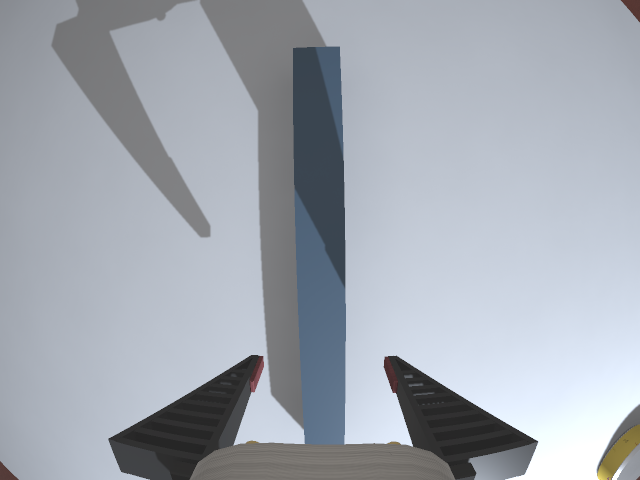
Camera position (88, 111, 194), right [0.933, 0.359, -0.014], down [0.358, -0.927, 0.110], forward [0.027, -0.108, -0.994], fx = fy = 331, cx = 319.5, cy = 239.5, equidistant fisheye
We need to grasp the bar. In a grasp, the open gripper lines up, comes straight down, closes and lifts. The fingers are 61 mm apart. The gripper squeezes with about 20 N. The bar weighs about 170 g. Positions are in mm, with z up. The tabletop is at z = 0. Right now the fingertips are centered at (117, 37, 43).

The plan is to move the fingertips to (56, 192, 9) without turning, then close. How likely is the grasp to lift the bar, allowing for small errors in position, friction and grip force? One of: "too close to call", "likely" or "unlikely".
too close to call

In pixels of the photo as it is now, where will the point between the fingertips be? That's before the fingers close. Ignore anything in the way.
(321, 57)
